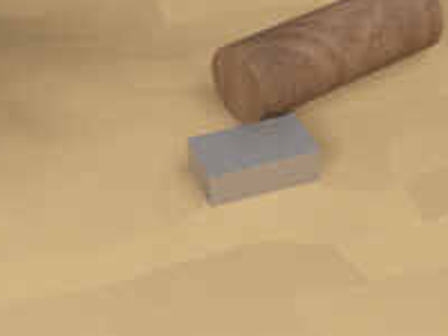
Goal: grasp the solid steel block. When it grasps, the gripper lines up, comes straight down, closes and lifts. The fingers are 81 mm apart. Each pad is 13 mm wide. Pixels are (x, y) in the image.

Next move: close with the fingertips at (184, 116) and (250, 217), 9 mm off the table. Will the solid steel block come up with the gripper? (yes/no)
yes
